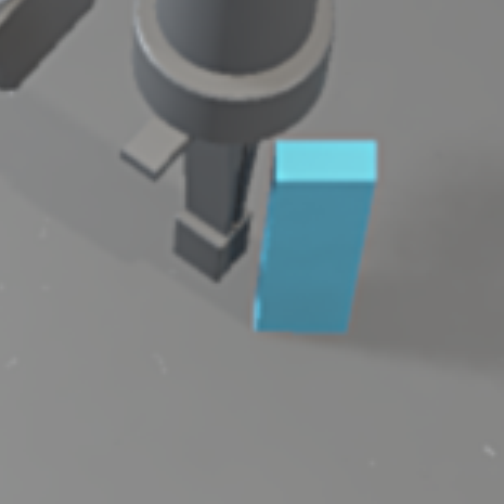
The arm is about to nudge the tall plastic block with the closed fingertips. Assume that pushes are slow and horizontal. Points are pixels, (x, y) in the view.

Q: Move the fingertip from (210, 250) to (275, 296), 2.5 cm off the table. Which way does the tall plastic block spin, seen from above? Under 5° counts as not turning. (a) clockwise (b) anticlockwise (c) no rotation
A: b
